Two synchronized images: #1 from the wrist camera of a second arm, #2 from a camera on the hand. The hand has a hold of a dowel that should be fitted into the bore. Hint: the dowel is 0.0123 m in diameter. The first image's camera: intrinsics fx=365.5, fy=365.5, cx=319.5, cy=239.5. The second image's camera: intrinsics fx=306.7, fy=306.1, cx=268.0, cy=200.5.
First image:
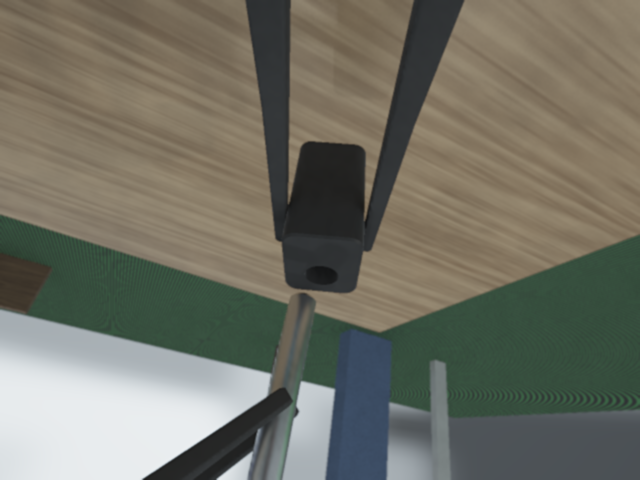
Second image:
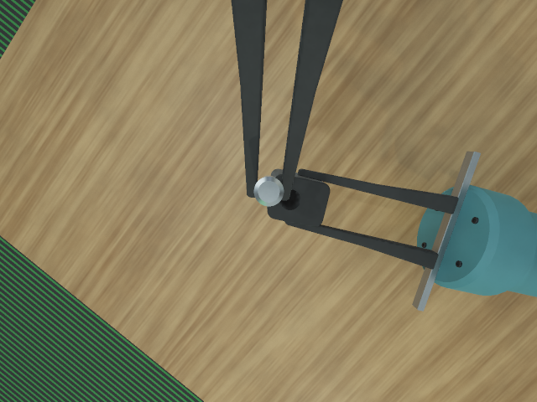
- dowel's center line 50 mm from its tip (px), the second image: [268, 187]
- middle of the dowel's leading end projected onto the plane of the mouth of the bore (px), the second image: [268, 184]
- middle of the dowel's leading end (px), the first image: [303, 297]
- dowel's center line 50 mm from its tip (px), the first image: [278, 413]
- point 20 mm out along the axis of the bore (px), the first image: [316, 318]
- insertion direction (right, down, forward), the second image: [-0.03, -0.17, 0.99]
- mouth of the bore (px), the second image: [290, 199]
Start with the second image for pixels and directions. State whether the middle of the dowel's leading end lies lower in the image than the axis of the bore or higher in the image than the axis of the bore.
higher
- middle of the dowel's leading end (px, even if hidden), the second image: [268, 184]
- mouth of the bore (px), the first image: [321, 275]
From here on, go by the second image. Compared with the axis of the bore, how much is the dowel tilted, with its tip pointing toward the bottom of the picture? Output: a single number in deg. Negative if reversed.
5
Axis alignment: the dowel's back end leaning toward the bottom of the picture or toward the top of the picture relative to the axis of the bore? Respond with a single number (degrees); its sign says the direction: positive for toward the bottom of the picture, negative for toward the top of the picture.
-5
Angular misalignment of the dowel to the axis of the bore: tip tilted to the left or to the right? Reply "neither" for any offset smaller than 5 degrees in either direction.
neither
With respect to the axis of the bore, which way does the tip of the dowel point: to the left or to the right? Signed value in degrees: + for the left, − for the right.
-1
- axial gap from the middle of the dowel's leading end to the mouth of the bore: 1.5 mm
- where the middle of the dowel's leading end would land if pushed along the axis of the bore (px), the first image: [304, 294]
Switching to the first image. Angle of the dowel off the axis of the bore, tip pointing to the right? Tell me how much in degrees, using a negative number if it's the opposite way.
4
